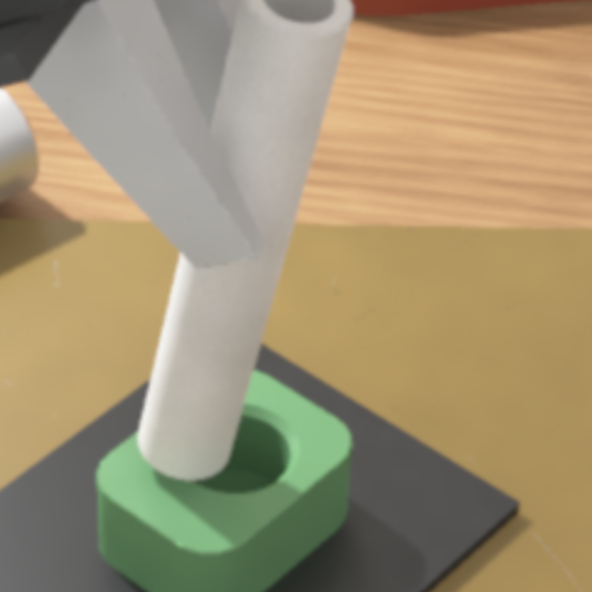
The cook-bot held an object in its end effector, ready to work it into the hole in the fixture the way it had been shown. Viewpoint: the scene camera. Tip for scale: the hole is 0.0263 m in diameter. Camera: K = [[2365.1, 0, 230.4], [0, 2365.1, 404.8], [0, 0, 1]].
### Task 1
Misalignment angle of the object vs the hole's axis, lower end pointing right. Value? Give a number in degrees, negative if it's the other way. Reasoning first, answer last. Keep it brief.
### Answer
Lower end at (184, 444)
50 mm back along its center line: (222, 294)
If it were straight, that would be at (185, 283)
The difference has a component of 37.6 px right
At about 4.58 px/mm, that's 37.6 / 4.58 = 8.2 mm
Its upper end leans asin(8.2 / 50) = 9° that way, so its lower end points left
Answer: -9
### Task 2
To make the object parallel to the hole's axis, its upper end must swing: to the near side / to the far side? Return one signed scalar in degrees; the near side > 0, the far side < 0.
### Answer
-3
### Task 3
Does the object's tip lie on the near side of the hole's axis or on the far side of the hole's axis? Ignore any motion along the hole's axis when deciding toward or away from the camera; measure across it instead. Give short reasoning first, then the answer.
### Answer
Lower end at (184, 444), hole at (235, 447)
Gap along the axis ≈ 3.6 mm
Pushed straight in, it lands at (184, 455)
Its miss has a component of 8.3 px to the near side
Scale that way ≈ 3.03 px/mm
Offset = 8.3 / 3.03 = 2.7 mm
Answer: near side
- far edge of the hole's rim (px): (235, 408)
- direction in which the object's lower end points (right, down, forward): [-0.18, 0.67, 0.72]
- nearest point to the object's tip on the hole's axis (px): (235, 437)
